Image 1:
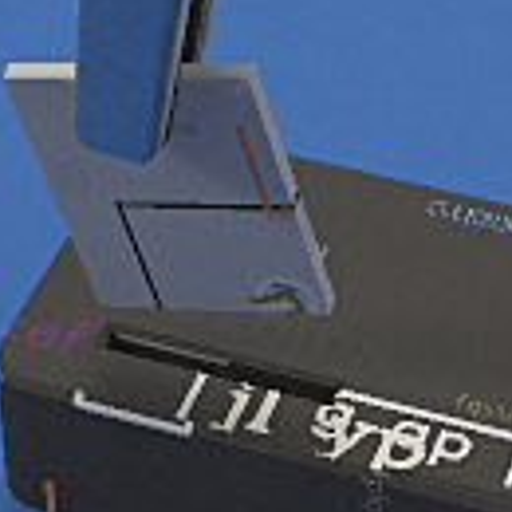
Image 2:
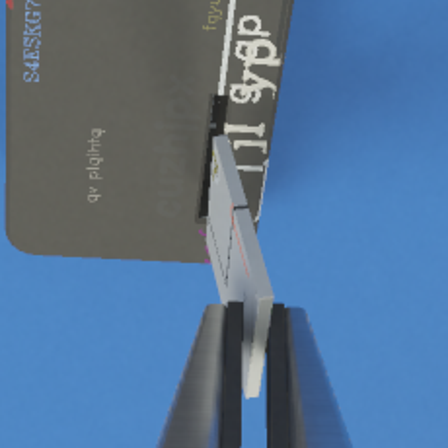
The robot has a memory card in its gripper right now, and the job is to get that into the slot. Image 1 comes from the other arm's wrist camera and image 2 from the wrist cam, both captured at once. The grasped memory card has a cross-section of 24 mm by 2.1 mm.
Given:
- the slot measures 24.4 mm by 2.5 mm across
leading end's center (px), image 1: (216, 303)
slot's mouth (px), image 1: (219, 363)
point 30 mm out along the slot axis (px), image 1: (213, 129)
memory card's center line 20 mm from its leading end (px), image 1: (161, 162)
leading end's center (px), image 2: (215, 189)
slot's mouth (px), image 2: (213, 161)
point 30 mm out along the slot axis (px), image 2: (224, 274)
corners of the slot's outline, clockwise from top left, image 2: (213, 96), (229, 97), (212, 221), (198, 220)
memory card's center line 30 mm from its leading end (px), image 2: (256, 339)
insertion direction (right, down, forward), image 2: [-0.08, -0.59, 0.80]
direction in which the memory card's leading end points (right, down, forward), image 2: [-0.22, -0.73, 0.64]
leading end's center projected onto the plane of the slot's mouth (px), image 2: (213, 161)
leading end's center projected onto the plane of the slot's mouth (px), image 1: (218, 362)
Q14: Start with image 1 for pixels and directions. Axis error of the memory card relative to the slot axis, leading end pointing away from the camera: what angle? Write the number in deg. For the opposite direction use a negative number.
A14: 5
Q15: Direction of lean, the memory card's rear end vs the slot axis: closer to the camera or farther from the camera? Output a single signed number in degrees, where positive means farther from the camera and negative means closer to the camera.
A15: -5
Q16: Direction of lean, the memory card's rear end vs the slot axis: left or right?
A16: left
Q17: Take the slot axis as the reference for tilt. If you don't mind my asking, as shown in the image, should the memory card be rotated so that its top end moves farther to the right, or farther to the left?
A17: Its top end should move 14° farther to the right.
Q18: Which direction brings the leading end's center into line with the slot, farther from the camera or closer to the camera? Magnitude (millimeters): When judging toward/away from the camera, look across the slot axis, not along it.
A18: closer, 0.1 mm
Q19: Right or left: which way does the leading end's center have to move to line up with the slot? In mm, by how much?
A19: right, 0.1 mm
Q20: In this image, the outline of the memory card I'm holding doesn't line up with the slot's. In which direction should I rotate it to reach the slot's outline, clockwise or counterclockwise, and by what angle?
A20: Clockwise, 4°.
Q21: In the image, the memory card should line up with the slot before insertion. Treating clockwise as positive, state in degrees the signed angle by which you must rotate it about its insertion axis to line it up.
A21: +4°
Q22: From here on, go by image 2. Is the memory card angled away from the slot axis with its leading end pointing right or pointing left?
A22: left
